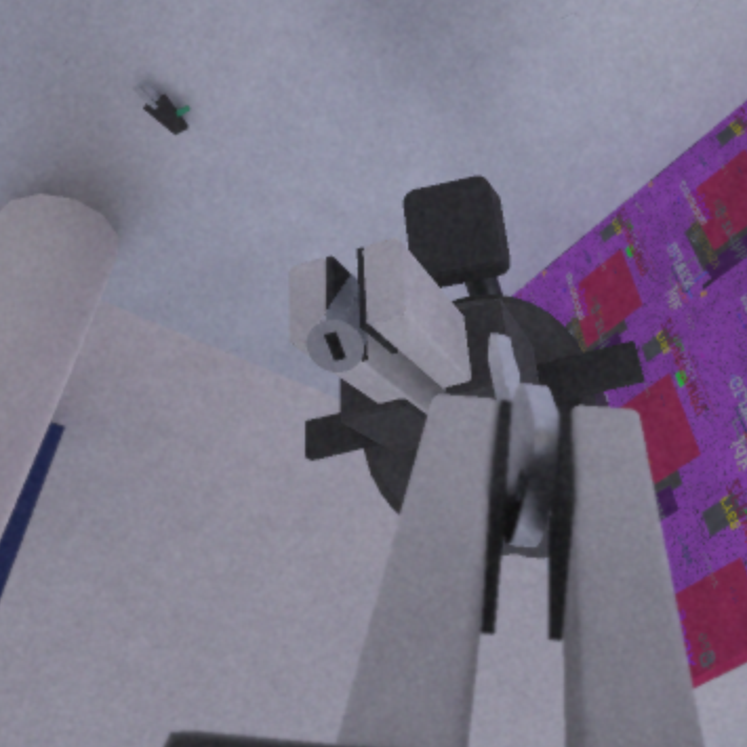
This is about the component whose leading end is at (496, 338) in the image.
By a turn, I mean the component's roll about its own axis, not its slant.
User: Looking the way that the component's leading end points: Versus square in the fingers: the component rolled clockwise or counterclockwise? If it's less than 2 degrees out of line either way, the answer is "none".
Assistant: Clockwise
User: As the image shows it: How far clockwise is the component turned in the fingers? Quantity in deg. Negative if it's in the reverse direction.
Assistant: 9
